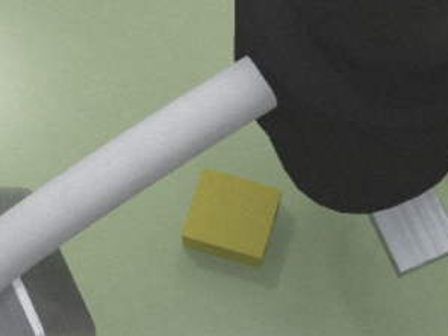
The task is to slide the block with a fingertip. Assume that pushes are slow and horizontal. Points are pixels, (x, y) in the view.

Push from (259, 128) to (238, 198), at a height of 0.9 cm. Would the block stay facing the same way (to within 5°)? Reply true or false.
true
